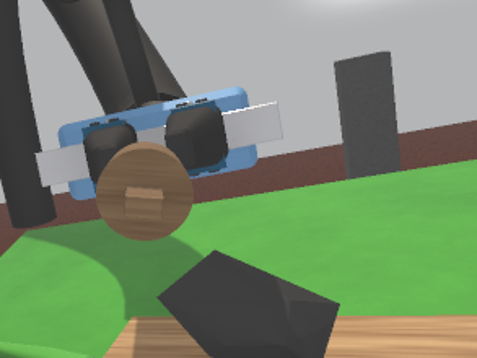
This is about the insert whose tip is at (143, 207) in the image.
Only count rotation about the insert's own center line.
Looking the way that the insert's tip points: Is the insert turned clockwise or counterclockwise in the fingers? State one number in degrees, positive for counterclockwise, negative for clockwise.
15

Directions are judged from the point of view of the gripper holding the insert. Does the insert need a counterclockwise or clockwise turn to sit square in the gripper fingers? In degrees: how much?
15° clockwise

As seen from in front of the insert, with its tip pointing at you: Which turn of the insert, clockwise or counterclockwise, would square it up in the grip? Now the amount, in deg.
15° counterclockwise

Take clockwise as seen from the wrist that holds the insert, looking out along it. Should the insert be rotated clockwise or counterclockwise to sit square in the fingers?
Clockwise
